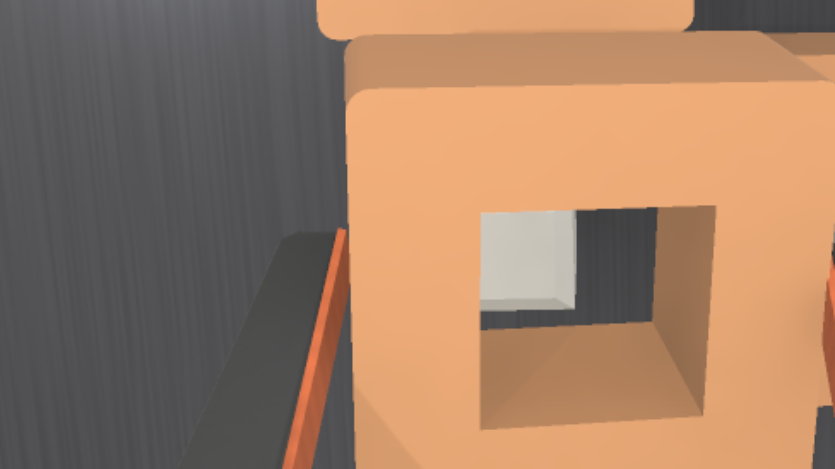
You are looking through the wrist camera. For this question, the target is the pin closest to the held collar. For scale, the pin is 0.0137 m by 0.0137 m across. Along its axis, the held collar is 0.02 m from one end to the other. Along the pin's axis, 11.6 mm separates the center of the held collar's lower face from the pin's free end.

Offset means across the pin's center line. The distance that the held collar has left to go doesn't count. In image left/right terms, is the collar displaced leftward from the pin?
No

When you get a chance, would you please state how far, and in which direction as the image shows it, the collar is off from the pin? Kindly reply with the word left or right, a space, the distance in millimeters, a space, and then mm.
right 4.7 mm

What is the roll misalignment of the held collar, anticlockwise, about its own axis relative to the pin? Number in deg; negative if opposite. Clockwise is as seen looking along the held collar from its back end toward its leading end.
-2.5

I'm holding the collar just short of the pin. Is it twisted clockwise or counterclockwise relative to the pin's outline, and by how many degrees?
Clockwise, 2.5 degrees.

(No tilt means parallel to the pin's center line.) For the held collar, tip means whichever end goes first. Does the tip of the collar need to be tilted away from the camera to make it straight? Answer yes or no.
yes

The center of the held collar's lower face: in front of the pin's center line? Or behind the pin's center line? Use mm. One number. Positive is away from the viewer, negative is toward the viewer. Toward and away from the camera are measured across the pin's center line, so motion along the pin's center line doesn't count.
-6.5

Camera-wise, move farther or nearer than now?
Farther

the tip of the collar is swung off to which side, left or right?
left

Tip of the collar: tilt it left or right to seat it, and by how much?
Right by 11.2°

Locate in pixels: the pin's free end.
(510, 256)

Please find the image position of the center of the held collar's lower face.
(559, 235)

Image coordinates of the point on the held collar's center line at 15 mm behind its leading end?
(586, 295)

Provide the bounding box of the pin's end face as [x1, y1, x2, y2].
[463, 212, 555, 299]

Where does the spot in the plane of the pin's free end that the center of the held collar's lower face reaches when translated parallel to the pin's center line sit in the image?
(561, 205)
